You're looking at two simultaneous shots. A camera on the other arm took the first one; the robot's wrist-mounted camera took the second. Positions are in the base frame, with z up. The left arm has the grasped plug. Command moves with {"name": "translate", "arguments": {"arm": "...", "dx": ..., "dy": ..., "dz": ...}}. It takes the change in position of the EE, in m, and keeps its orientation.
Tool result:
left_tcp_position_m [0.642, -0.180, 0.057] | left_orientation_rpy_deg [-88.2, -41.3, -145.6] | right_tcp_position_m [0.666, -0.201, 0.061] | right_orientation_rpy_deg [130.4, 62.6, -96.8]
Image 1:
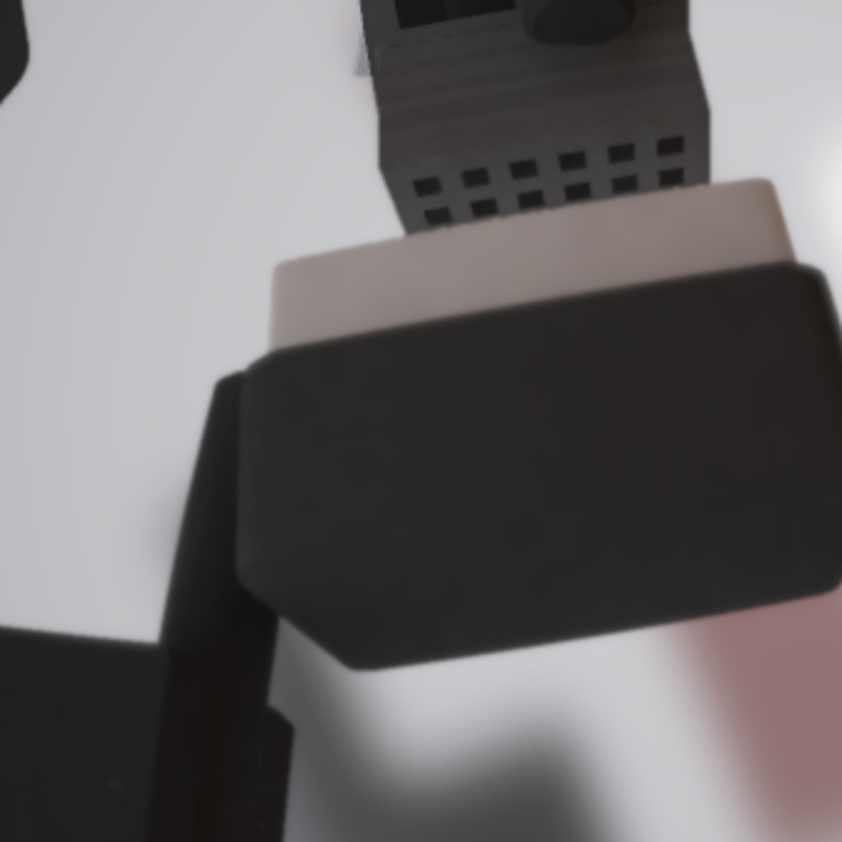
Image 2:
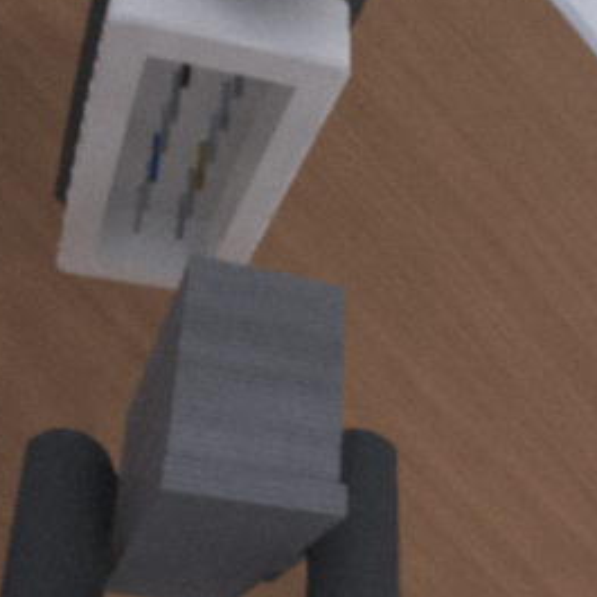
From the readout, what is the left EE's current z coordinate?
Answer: 0.057 m

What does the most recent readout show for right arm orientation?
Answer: [130.4, 62.6, -96.8]
